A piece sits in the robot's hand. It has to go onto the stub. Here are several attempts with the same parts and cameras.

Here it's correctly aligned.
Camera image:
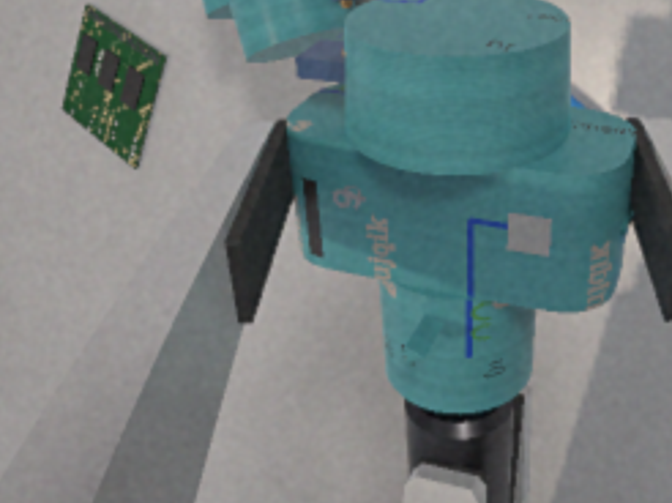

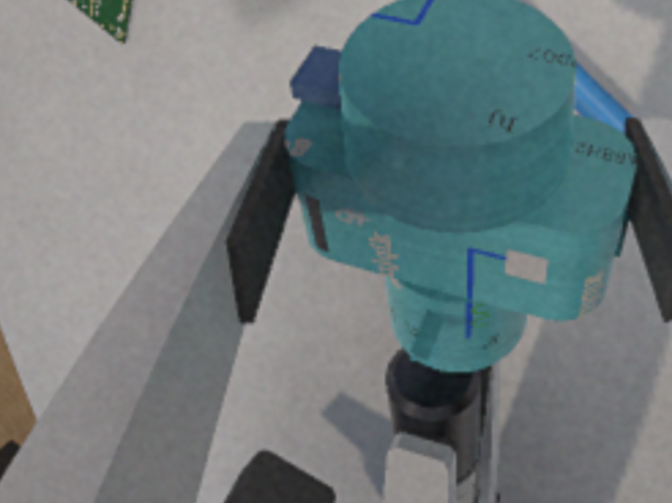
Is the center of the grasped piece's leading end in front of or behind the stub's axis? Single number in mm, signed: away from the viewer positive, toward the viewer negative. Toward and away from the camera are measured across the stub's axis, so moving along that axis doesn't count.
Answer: +2.0

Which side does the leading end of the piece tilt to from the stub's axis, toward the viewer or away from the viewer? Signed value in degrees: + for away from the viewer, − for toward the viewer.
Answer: 0
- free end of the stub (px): (433, 373)
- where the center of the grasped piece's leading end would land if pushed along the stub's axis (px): (459, 364)
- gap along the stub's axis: 20.3 mm

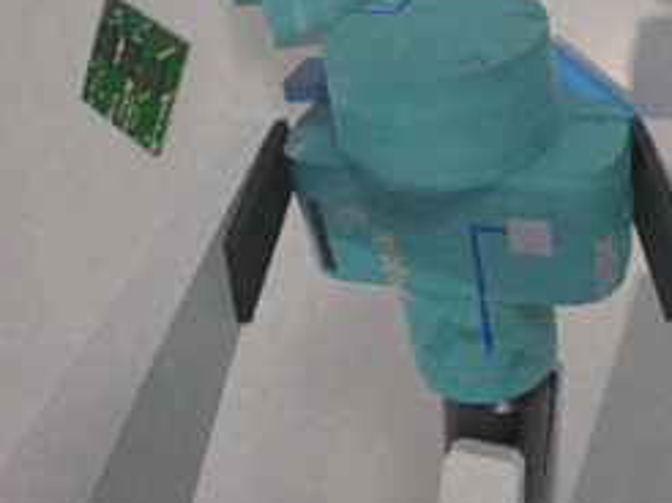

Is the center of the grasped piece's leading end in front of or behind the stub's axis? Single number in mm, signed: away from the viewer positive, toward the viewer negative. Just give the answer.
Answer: -0.5

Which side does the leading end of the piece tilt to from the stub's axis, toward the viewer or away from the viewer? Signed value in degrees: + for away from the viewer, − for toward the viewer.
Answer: +6
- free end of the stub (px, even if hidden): (497, 367)
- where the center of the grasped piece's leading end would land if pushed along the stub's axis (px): (485, 368)
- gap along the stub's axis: 4.4 mm

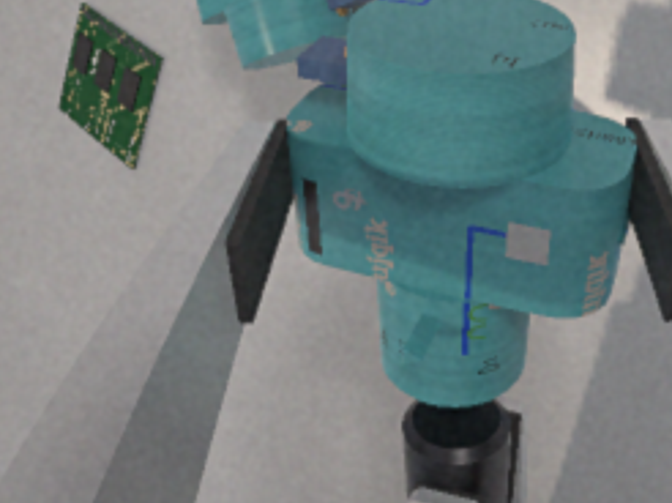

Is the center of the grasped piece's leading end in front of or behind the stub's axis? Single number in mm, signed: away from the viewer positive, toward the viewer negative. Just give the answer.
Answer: +5.2

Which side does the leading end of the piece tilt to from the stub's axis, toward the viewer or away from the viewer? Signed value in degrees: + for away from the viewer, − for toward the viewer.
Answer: +2
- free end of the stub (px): (456, 416)
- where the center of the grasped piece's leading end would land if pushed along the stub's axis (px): (453, 397)
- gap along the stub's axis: 10.8 mm

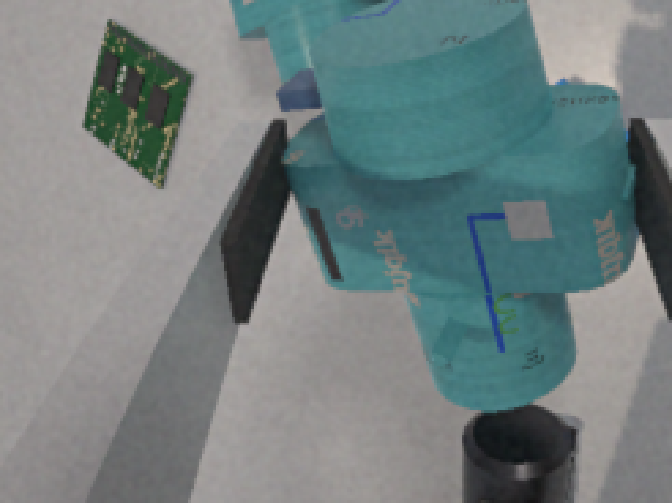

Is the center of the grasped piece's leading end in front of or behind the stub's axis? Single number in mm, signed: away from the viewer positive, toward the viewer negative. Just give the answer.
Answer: +5.4
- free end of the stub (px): (517, 431)
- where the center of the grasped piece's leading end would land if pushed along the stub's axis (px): (502, 410)
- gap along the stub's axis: 12.2 mm

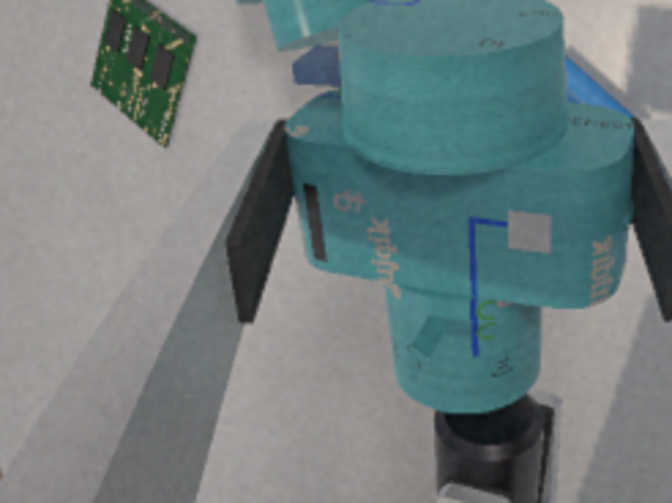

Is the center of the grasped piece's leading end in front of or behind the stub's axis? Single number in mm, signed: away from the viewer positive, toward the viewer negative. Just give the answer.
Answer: +3.4

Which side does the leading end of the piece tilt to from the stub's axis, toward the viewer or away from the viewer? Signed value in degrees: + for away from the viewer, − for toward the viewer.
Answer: -4
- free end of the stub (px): (489, 412)
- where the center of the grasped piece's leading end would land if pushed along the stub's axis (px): (467, 398)
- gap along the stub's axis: 8.7 mm

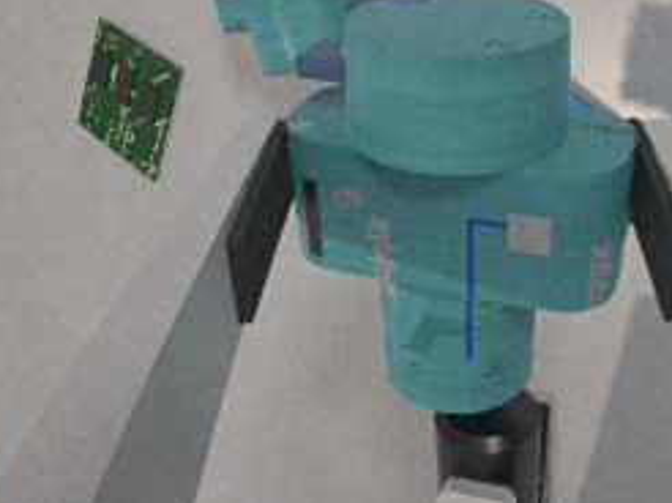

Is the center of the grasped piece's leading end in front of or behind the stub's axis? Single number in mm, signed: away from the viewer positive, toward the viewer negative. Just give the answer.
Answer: -0.2

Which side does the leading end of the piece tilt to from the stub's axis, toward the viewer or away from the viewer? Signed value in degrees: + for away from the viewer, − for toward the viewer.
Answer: -1
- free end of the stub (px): (487, 406)
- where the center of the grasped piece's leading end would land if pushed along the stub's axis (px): (460, 407)
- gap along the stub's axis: 10.7 mm

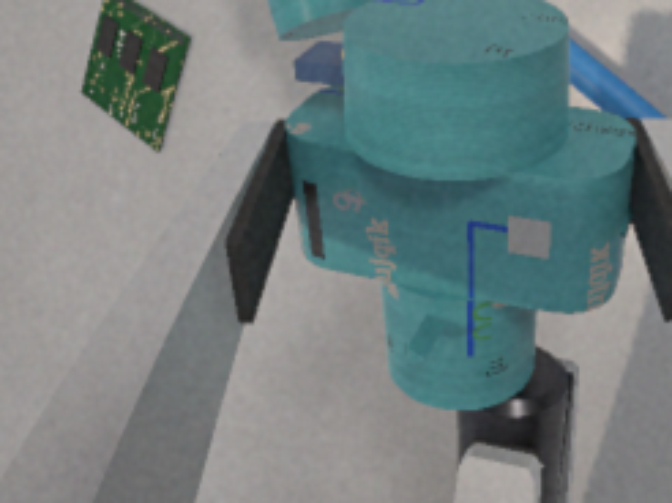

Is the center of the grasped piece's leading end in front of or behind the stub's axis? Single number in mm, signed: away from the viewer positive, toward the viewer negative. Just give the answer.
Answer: +1.0

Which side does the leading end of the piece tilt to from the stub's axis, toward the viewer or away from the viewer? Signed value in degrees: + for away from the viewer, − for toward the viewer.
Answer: +1
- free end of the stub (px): (512, 369)
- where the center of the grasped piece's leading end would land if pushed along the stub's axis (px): (460, 365)
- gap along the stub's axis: 1.2 mm
